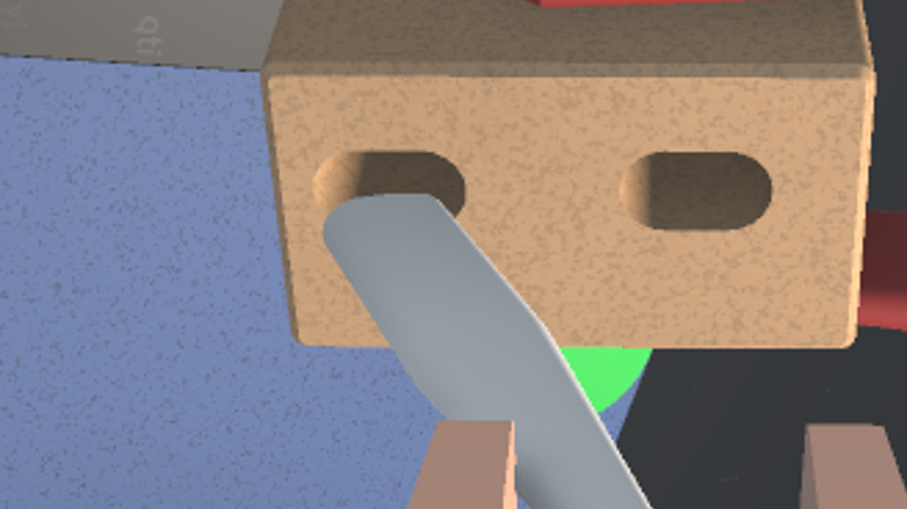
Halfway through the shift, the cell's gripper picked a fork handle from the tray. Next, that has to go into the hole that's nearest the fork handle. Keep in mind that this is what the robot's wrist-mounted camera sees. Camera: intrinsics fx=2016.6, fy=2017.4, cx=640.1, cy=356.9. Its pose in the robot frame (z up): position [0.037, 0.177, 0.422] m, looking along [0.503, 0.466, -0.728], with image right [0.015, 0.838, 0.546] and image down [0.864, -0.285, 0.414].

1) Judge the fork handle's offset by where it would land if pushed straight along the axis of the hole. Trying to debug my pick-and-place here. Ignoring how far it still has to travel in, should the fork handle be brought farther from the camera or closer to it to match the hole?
Farther
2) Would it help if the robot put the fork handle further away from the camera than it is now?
Yes
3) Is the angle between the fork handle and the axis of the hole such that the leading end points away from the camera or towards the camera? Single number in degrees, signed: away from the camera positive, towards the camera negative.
+18
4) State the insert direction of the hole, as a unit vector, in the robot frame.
[-0.10, 0.55, -0.83]
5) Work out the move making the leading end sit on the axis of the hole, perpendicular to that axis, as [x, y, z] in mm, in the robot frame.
[5.5, -0.1, -0.8]
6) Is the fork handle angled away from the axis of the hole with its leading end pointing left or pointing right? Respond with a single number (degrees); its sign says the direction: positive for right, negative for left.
-16
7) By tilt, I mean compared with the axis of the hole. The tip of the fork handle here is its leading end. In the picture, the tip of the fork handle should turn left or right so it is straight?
right
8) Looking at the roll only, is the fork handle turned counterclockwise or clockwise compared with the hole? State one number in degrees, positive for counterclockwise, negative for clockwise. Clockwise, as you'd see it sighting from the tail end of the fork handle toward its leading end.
0
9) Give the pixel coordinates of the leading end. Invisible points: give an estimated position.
(374, 212)
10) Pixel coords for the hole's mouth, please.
(390, 190)
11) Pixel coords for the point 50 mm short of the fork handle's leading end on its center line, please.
(537, 432)
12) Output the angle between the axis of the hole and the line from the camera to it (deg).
32°
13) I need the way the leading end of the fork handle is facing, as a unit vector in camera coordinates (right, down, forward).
[-0.34, -0.36, 0.87]
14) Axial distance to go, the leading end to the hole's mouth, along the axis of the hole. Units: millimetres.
13.0 mm
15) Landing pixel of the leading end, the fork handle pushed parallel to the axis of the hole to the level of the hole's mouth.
(390, 140)
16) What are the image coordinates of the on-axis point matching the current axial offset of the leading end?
(374, 264)
